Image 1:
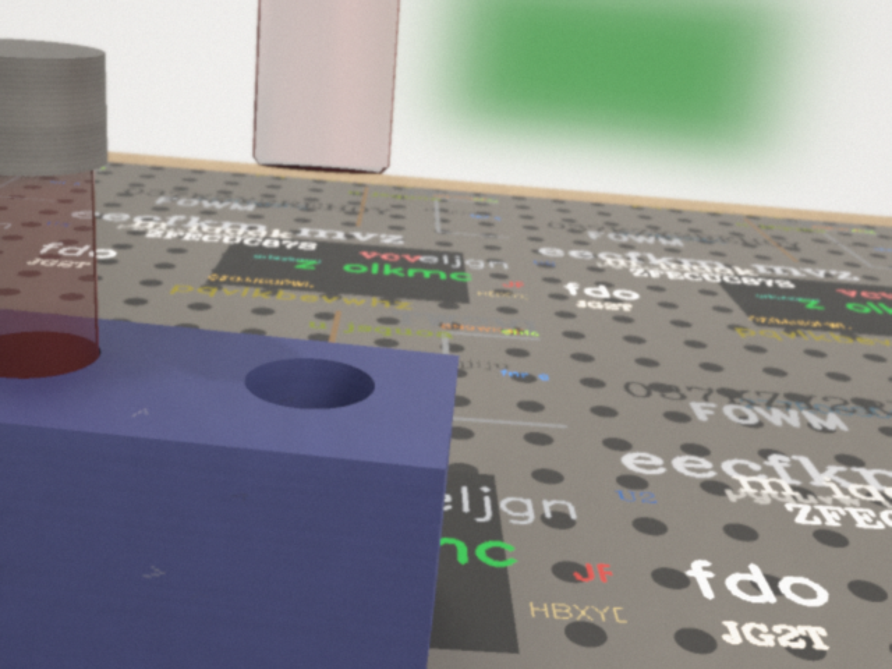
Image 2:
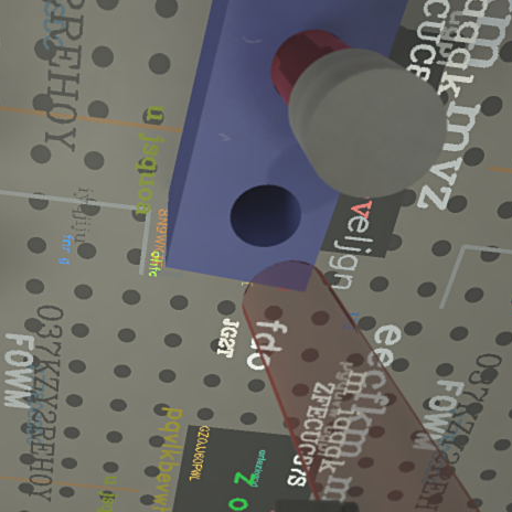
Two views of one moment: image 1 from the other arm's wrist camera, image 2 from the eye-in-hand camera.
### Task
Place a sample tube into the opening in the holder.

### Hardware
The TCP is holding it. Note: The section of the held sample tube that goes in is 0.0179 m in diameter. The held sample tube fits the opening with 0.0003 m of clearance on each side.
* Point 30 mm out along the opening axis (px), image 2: [289, 292]
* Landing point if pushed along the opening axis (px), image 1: [310, 385]
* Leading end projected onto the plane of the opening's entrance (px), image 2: [261, 216]
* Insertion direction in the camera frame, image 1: [-0.09, 0.94, 0.34]
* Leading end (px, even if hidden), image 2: [284, 295]

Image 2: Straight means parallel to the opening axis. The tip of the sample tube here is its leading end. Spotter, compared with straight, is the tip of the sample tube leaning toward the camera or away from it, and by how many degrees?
Toward the camera, 3.2°

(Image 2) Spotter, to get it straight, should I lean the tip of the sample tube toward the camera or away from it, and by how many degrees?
Away from the camera, 3.2°

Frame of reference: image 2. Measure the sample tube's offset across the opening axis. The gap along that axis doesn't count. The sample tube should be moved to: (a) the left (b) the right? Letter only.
b

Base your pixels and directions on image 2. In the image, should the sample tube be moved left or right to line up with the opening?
Right
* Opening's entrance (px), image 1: [310, 382]
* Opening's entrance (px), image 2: [265, 216]
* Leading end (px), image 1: [321, 169]

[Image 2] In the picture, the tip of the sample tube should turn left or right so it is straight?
right
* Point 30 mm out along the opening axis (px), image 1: [320, 172]
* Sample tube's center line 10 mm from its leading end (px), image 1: [325, 90]
